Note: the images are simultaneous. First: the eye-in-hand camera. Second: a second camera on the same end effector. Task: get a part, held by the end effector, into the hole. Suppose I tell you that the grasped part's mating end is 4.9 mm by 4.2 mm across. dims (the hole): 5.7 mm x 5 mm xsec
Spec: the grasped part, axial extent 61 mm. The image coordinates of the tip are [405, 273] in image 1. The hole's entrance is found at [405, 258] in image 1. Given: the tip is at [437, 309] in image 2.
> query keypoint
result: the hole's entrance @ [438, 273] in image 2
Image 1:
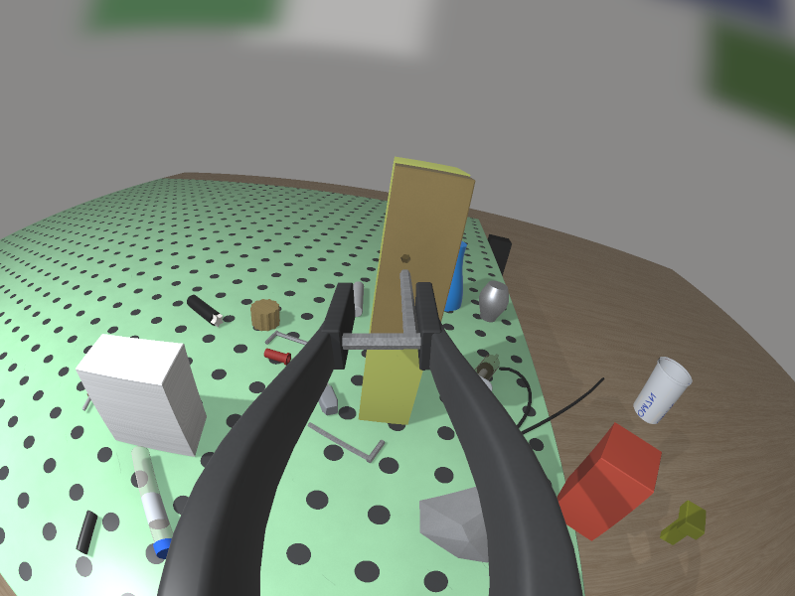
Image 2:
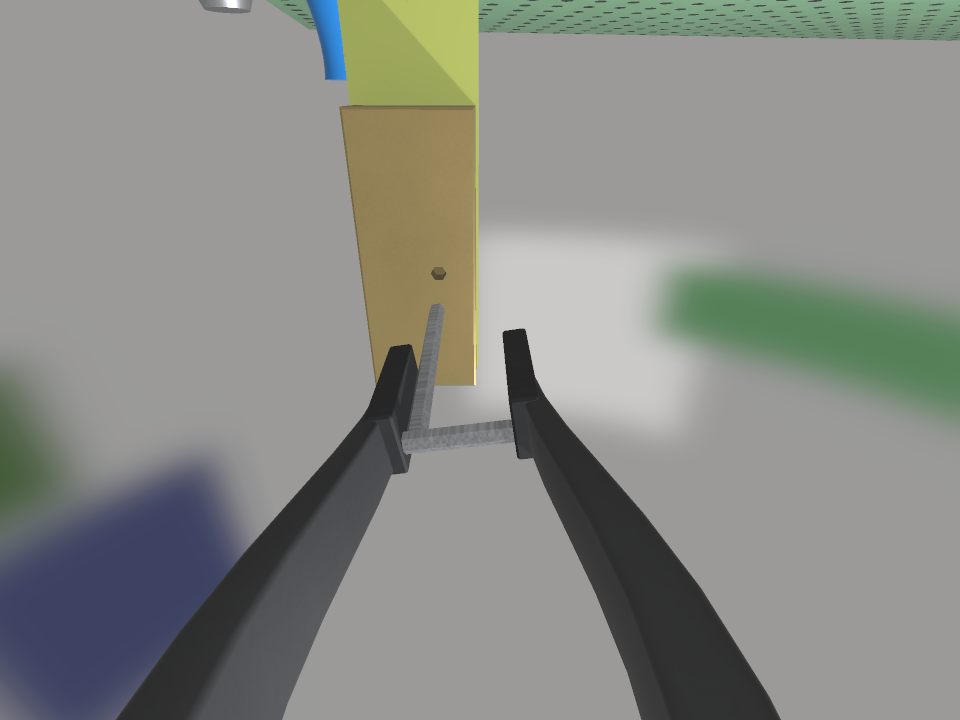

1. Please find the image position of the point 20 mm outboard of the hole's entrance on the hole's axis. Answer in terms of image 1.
[406, 273]
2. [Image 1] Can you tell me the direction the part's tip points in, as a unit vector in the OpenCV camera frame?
[-0.01, -0.41, 0.91]
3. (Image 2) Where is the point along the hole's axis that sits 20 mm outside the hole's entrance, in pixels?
[433, 294]
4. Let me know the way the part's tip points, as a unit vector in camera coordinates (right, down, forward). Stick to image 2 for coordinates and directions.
[0.00, -0.56, 0.83]
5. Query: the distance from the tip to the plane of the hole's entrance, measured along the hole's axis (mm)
26.0 mm
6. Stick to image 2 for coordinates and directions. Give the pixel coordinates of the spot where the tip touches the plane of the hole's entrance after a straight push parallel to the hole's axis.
[442, 280]
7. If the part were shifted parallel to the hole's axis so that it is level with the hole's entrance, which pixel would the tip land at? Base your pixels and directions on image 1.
[404, 253]
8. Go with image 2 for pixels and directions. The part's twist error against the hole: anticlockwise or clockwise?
The twist error is anticlockwise.
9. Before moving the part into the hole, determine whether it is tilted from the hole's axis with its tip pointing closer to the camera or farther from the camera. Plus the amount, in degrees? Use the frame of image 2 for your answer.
Closer, 4°
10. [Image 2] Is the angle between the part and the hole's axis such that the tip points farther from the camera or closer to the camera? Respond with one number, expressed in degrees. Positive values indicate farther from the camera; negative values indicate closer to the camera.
-4
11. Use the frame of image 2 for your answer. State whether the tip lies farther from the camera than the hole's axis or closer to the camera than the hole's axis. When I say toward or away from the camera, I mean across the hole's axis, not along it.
Farther
